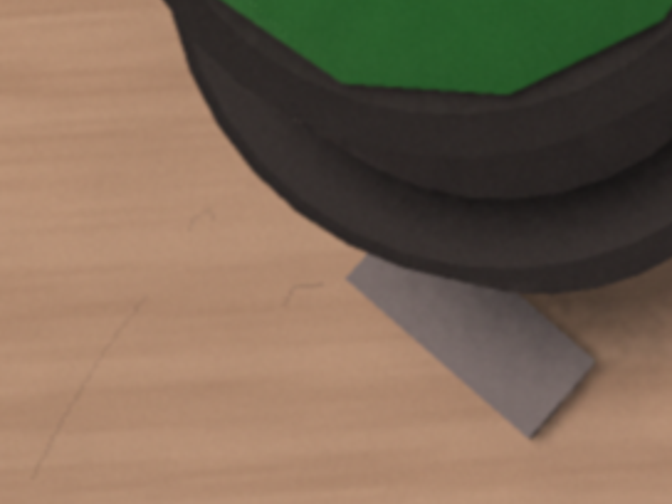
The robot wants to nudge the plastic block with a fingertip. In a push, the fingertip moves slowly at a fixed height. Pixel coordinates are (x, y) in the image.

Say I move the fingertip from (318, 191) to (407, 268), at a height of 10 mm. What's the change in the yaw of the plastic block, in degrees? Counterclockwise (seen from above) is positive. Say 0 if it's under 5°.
0
